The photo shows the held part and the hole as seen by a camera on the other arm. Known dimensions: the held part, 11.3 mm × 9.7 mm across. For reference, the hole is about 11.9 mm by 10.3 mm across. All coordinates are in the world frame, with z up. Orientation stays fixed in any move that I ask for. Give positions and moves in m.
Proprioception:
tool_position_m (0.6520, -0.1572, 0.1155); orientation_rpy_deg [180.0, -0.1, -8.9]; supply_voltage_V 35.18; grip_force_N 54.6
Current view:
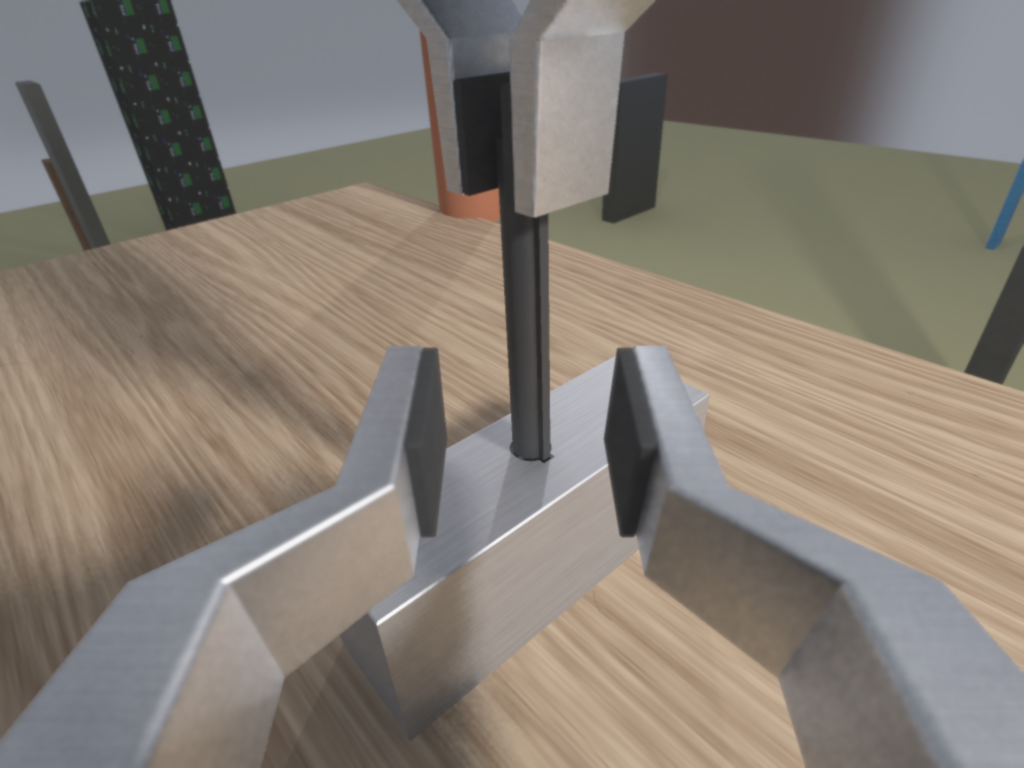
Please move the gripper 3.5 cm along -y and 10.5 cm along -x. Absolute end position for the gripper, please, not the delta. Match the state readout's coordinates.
(0.5470, -0.1922, 0.1155)
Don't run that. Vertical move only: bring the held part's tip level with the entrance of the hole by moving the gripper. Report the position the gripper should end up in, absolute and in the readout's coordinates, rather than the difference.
(0.6520, -0.1572, 0.1153)
